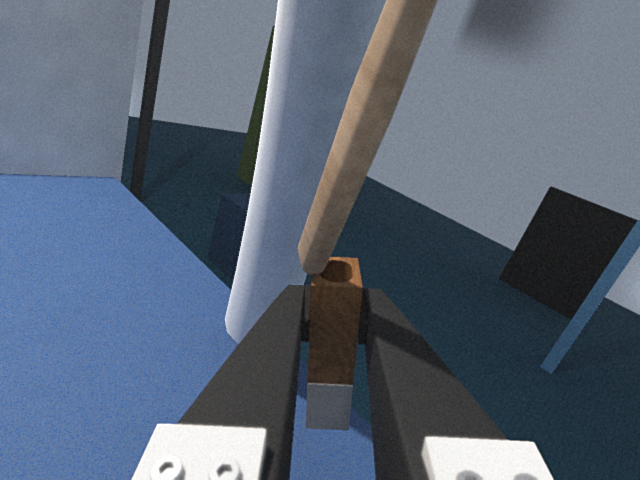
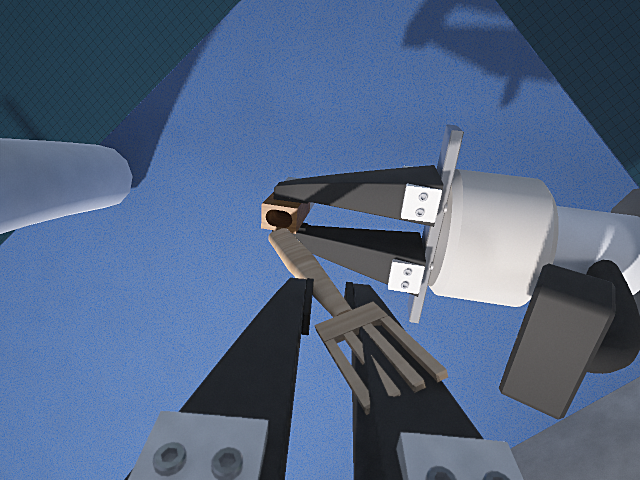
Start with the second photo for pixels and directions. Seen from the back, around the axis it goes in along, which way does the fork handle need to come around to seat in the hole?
Clockwise

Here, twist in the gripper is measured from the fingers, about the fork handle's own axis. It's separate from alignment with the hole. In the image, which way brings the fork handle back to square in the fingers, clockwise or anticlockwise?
clockwise

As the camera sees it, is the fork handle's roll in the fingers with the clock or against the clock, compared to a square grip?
against the clock

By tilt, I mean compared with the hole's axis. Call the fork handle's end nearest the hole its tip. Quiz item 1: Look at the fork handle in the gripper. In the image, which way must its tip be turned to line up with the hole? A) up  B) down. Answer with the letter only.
A

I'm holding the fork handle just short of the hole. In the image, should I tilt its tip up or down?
Up

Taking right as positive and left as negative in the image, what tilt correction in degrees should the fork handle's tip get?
26.3°

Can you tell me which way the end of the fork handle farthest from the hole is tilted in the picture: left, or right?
Right

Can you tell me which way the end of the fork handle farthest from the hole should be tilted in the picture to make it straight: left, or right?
Left

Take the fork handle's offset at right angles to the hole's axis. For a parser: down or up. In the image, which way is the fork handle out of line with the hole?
down

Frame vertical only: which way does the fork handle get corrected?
Toward the top
